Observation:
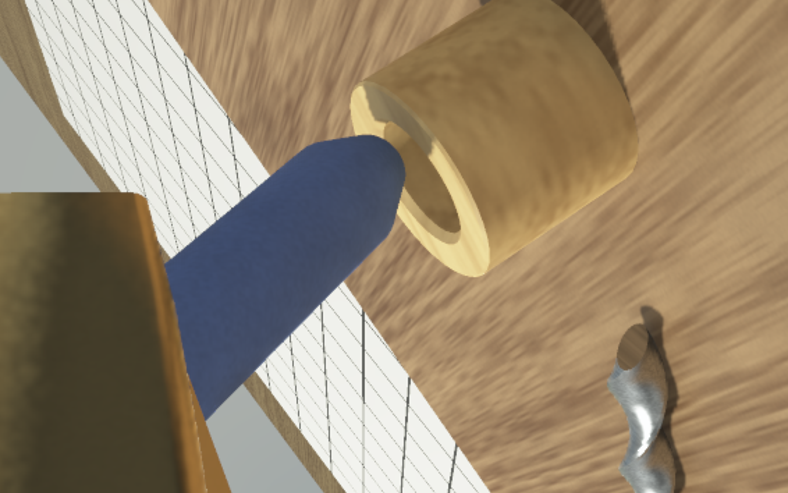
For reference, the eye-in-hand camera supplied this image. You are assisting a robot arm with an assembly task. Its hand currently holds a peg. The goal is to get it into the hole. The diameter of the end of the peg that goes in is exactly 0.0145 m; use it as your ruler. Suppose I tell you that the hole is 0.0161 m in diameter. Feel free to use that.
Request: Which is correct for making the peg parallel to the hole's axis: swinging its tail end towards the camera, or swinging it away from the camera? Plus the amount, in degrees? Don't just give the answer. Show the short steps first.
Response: If it were straight, the peg would be seen about 73° from end-on
It's seen about 37° from end-on
Its tail end leans 73 - 37 = 36° towards the camera, so its leading end points away from the camera
So: 36° away
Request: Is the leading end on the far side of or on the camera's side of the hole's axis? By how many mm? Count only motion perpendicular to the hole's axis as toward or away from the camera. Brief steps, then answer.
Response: Leading end at (373, 167), hole at (415, 182)
Gap along the axis ≈ 3.7 mm
Pushed straight in, it lands at (397, 151)
Its miss has a component of 1.7 px towards the camera
Scale that way ≈ 2.59 px/mm
Offset = 1.7 / 2.59 = 0.7 mm
So: 0.7 mm to the camera's side
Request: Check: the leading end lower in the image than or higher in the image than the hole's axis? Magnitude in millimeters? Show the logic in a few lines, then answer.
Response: Leading end at (373, 167), hole at (415, 182)
Gap along the axis ≈ 3.7 mm
Pushed straight in, it lands at (397, 151)
Its miss has a component of 35.3 px up in the image
Scale that way ≈ 8.11 px/mm
Offset = 35.3 / 8.11 = 4.4 mm
So: 4.4 mm higher
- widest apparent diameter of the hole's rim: 129 px
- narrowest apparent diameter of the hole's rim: 41 px
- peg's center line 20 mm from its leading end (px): (294, 240)
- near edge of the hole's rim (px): (434, 171)
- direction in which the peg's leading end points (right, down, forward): [0.48, -0.45, 0.75]
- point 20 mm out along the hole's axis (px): (282, 268)
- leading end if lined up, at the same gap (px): (391, 197)
